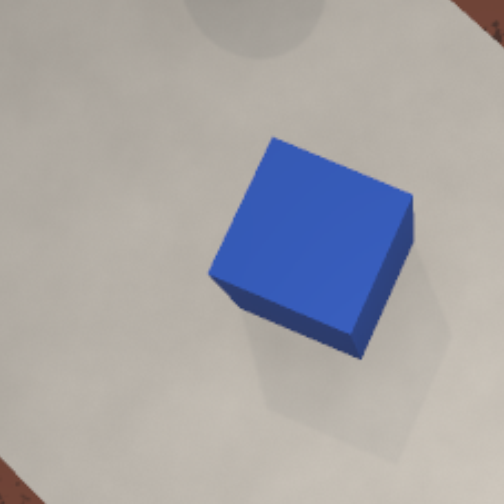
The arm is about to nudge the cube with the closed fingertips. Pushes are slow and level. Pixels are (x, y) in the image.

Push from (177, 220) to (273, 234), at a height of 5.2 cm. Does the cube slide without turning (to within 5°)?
Yes
